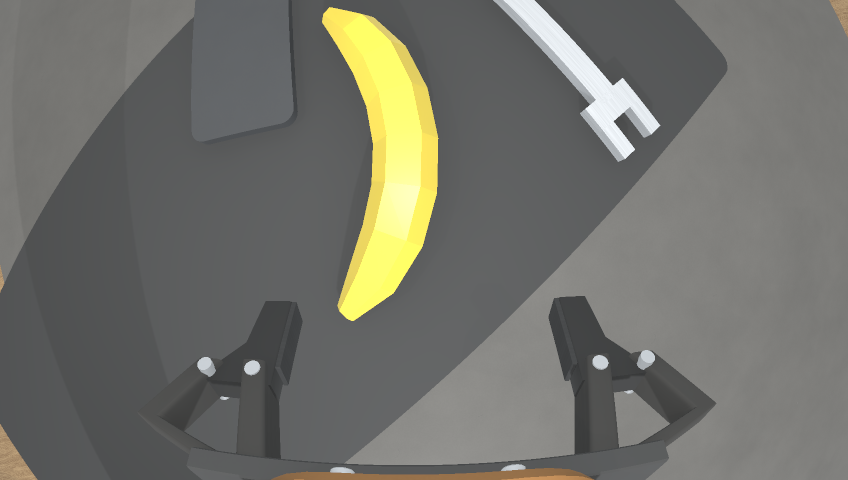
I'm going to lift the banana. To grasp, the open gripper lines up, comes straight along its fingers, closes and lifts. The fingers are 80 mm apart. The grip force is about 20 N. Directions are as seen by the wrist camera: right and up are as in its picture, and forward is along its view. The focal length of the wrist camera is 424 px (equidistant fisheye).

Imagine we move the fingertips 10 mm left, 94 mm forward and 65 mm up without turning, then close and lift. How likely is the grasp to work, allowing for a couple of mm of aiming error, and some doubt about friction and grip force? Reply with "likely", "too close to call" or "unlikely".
likely

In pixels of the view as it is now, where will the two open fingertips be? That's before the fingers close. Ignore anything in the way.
[332, 162] and [480, 159]
